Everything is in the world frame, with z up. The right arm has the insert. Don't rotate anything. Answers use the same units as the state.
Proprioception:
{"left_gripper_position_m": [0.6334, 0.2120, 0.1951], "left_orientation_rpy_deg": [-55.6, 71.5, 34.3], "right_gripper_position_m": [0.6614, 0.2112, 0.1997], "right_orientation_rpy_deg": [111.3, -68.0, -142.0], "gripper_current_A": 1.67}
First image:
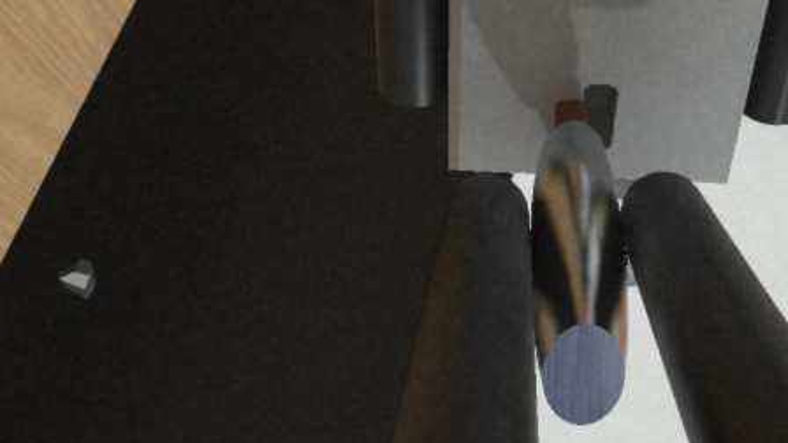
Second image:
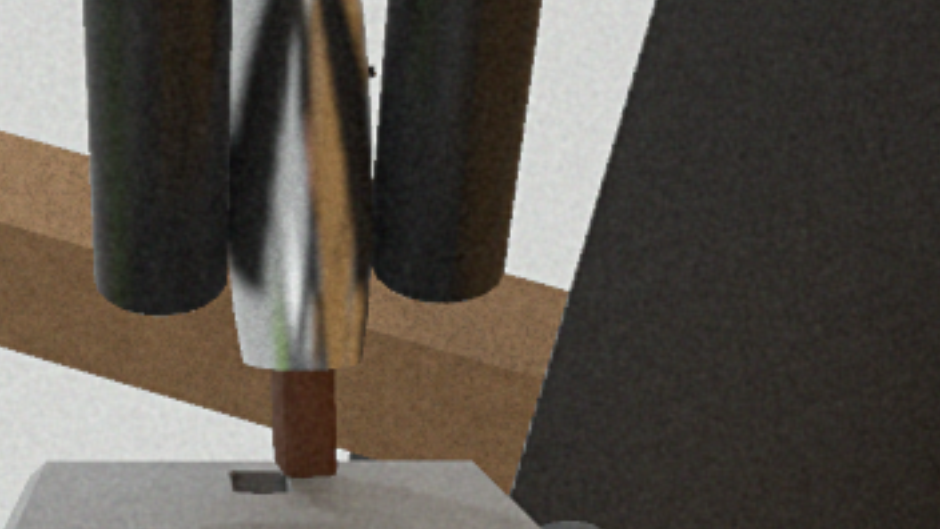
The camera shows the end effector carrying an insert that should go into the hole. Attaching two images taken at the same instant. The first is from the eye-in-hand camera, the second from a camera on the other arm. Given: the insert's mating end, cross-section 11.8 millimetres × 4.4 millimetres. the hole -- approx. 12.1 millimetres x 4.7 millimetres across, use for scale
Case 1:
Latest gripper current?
1.67 A
